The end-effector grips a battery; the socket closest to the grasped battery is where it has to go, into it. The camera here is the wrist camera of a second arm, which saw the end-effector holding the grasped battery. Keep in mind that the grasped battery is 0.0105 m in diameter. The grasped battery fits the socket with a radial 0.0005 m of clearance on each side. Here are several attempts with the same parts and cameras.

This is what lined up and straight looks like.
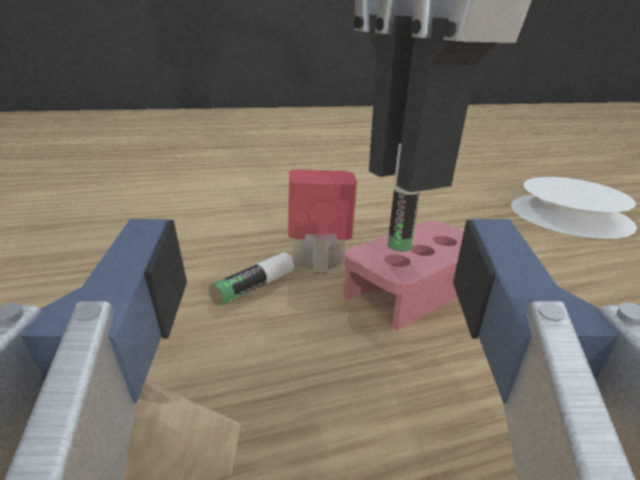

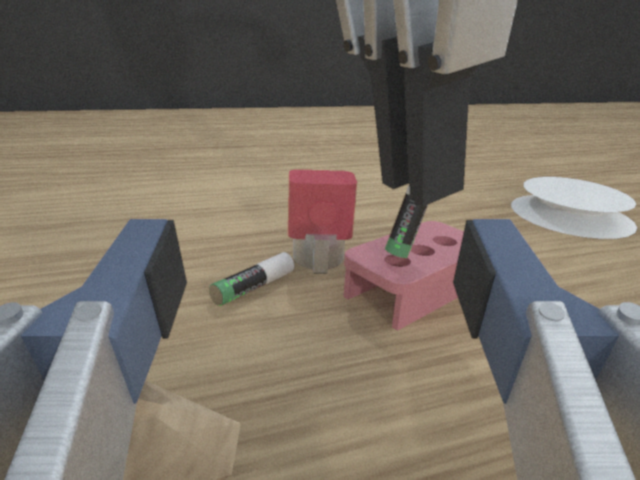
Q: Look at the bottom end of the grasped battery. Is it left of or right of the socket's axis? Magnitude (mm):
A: left, 1.1 mm

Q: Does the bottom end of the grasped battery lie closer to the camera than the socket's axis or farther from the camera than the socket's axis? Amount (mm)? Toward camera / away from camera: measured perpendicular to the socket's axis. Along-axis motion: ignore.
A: closer, 0.9 mm

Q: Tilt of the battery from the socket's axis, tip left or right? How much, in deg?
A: left, 13°

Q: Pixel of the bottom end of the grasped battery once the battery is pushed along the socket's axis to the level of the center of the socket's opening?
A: (394, 261)

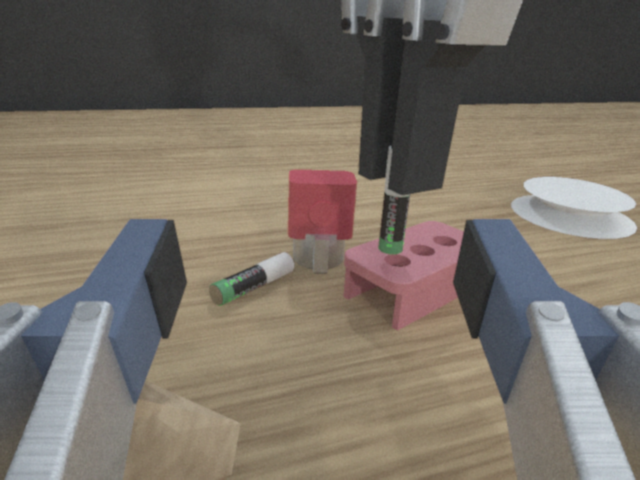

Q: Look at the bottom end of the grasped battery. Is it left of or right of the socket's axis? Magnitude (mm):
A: left, 3.6 mm

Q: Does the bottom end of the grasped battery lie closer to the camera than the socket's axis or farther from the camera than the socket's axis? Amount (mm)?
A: closer, 2.1 mm

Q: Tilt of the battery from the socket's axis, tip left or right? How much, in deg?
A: 0°

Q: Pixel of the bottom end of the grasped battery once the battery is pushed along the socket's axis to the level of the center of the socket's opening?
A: (388, 261)
